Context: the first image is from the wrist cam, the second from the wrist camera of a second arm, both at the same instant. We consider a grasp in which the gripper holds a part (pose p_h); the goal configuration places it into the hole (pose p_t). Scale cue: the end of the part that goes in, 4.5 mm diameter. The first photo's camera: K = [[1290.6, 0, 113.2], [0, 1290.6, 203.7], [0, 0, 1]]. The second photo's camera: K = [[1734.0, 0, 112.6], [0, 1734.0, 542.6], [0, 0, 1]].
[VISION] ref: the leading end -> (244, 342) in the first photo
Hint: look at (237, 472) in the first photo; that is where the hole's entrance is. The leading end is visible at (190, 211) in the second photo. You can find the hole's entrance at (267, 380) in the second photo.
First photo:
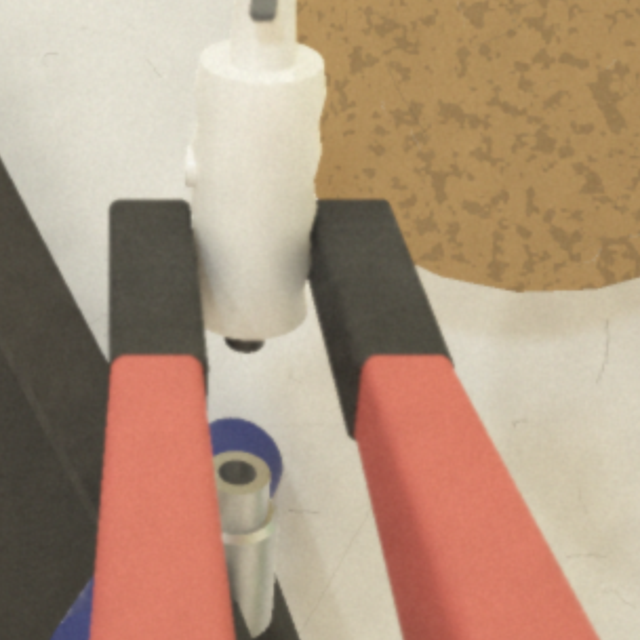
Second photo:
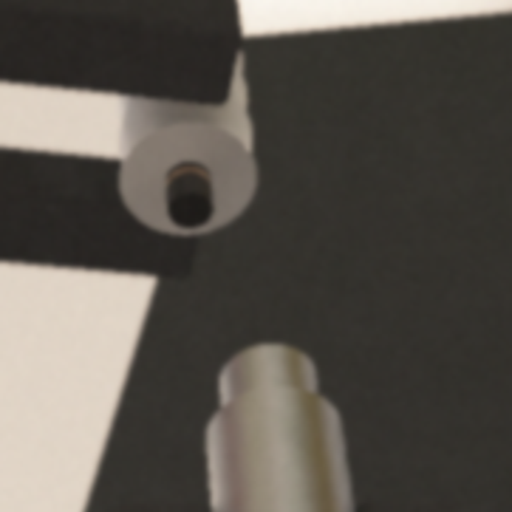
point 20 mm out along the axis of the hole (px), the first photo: (245, 337)
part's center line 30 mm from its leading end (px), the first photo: (259, 93)
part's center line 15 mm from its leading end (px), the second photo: (183, 117)
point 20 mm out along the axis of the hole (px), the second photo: (250, 231)
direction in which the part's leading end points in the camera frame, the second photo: [0.02, 0.75, -0.66]
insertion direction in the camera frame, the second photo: [0.02, 0.75, -0.66]
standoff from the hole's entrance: 23 mm
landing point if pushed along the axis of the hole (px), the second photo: (204, 380)
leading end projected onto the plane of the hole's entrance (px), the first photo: (235, 502)

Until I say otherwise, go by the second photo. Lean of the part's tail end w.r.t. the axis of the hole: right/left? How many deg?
0.0°

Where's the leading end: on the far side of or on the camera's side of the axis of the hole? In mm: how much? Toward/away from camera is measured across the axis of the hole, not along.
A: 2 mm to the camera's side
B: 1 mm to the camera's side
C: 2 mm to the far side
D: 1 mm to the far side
B

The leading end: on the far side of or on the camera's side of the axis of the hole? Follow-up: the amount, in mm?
camera's side, 1 mm

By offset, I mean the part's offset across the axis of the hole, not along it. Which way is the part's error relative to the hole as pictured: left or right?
Left

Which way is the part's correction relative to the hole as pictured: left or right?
Right

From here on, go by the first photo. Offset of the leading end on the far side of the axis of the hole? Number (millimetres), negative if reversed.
-5

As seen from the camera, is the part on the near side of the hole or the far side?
near
